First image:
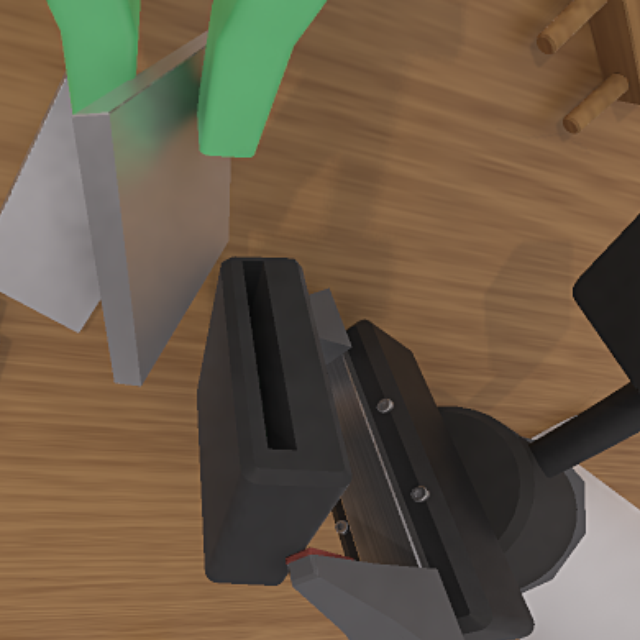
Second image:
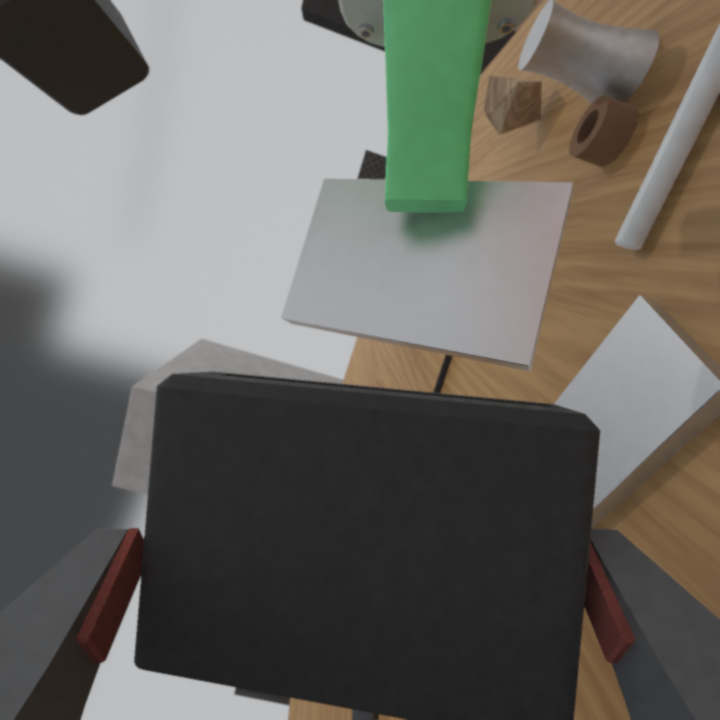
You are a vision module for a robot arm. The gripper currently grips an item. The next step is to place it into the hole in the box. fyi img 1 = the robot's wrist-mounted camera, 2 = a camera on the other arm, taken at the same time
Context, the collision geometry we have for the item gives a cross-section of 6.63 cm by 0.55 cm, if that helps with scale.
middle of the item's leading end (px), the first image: (180, 301)
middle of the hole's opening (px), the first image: (265, 341)
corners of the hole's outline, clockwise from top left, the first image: (242, 260), (263, 261), (297, 450), (268, 449)
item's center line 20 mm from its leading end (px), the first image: (176, 207)
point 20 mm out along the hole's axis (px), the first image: (288, 267)
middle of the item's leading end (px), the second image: (391, 342)
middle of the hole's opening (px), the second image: (380, 389)
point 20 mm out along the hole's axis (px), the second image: (389, 290)
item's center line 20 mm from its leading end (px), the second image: (412, 267)
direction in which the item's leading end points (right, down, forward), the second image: [-0.27, 0.96, -0.11]
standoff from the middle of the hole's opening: 10.6 mm
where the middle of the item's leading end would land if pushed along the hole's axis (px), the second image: (388, 383)
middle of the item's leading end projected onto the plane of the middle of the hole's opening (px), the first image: (176, 338)
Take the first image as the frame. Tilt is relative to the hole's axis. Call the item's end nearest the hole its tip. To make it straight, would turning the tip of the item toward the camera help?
No
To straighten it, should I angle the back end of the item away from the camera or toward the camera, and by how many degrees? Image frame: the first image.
Toward the camera, 8 degrees
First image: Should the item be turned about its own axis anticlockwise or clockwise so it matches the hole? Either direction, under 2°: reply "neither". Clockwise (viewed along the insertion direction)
anticlockwise
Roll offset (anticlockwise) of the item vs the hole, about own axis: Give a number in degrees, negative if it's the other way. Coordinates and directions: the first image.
-19
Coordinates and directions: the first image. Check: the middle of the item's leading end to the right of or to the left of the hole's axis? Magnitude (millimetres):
21.5 mm left
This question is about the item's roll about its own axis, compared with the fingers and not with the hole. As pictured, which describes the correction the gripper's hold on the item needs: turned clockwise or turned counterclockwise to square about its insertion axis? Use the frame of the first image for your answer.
It needs to be turned counterclockwise.
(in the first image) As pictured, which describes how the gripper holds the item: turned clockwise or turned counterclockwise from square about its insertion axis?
It's held turned clockwise from square.
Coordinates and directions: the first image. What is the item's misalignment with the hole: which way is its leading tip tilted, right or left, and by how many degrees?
Right, 10 degrees
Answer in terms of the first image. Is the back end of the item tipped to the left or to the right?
left
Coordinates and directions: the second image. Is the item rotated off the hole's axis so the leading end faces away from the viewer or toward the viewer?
toward
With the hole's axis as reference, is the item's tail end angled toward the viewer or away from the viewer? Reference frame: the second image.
away
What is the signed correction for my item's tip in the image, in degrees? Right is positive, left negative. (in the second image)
10°
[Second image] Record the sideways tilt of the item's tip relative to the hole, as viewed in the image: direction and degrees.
Left, 10°
